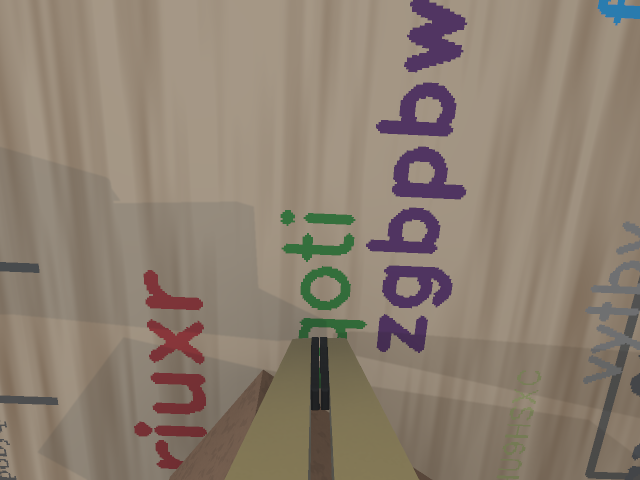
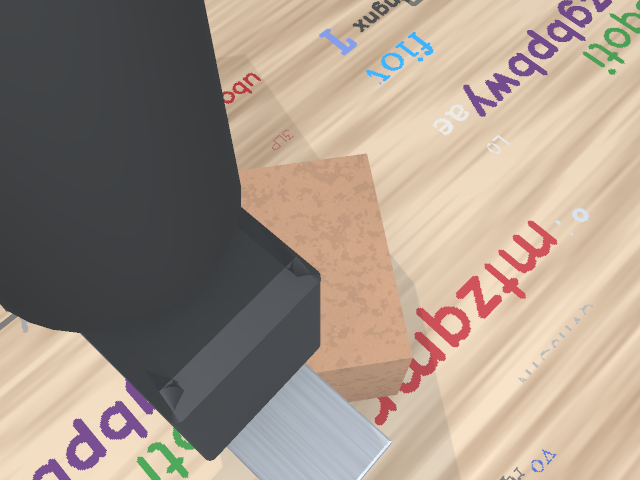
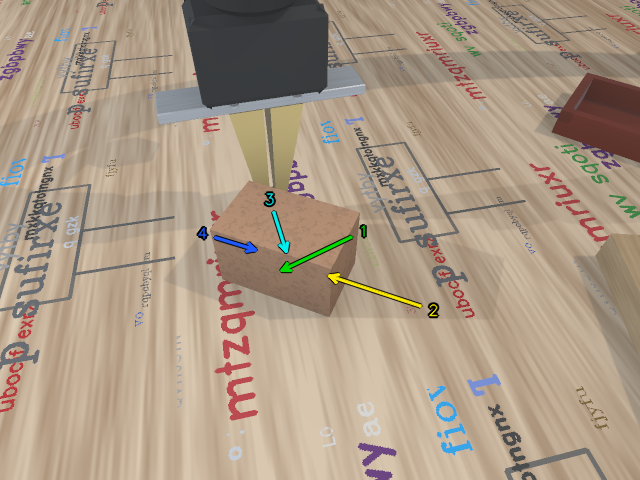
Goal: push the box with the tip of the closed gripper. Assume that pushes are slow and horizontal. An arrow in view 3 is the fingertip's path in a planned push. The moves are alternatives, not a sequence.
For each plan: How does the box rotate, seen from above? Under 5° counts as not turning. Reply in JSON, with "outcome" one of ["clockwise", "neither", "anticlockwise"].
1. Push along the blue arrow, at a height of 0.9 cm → {"outcome": "neither"}
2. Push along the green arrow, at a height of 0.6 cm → {"outcome": "clockwise"}
